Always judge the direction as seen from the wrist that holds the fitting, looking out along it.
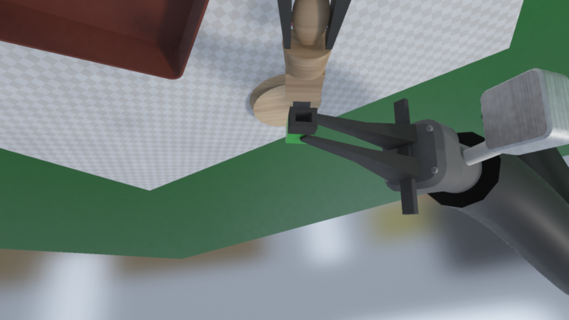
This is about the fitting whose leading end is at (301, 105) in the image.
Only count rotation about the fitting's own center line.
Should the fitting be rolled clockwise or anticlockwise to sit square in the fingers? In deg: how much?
0°
